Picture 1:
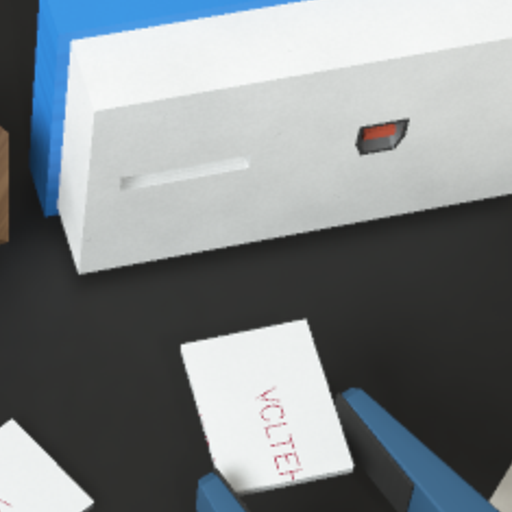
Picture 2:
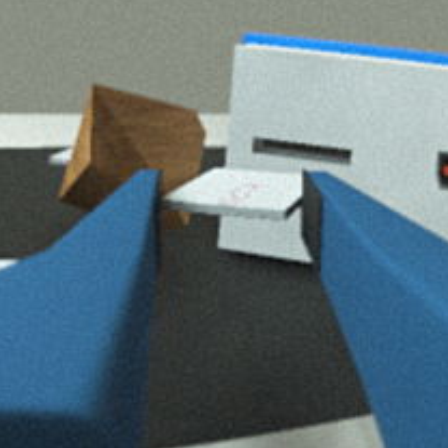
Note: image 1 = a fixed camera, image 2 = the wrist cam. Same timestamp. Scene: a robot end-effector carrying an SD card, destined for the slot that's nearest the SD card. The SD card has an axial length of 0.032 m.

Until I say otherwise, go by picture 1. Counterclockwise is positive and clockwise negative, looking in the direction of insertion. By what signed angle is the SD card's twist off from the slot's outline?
+4.0°
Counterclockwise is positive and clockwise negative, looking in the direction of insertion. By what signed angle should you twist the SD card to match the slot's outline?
-4.0°
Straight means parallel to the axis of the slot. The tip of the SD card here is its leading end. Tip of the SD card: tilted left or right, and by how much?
Right by 1.9°
